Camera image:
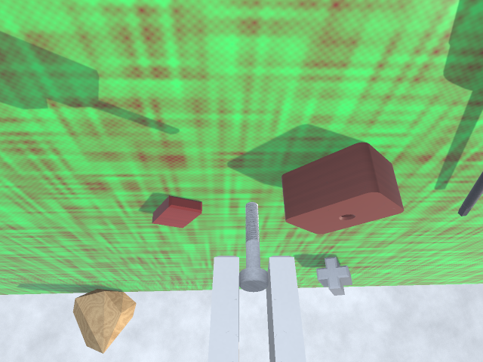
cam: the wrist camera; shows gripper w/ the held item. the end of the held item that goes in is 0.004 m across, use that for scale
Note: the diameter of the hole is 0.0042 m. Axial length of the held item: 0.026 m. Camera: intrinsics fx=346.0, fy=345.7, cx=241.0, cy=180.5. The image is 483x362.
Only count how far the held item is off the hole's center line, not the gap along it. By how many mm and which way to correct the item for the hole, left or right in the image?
30.4 mm right

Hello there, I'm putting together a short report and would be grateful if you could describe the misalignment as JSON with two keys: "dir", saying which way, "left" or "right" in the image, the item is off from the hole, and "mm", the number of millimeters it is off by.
{"dir": "left", "mm": 30.4}

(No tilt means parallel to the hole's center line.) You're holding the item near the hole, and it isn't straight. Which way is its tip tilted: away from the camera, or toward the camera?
away

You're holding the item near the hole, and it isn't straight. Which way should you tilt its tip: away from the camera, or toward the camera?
toward

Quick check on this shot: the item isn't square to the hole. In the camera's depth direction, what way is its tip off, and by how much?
Away from the camera, 15°

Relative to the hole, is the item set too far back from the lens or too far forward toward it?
Too far forward toward the lens, 24.6 mm.

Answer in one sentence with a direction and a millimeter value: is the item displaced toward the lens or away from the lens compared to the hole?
It is displaced 24.6 mm toward the lens.
